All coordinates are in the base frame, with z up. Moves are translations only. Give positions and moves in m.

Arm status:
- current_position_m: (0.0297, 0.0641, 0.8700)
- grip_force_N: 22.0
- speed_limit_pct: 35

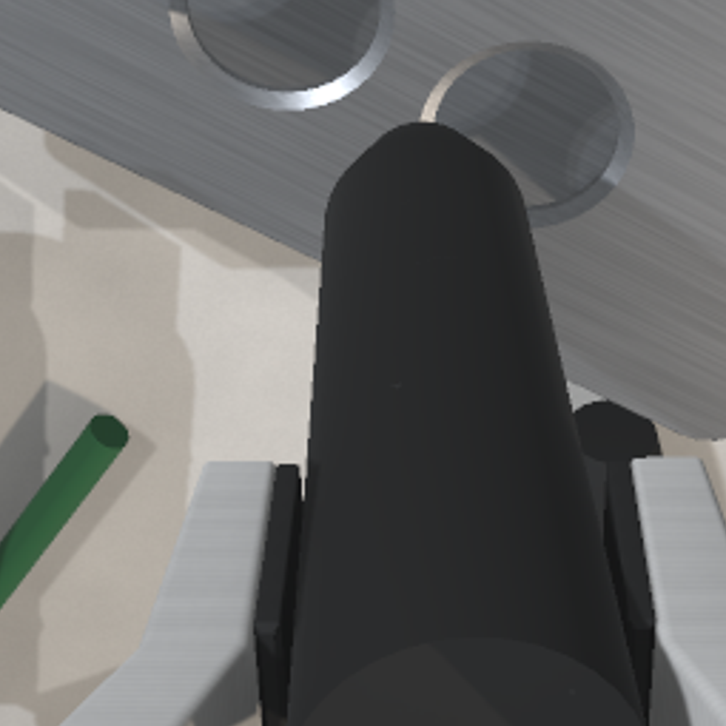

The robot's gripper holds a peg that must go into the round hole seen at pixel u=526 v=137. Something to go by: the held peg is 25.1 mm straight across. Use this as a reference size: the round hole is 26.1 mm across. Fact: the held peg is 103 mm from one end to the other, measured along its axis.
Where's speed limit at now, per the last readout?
35%
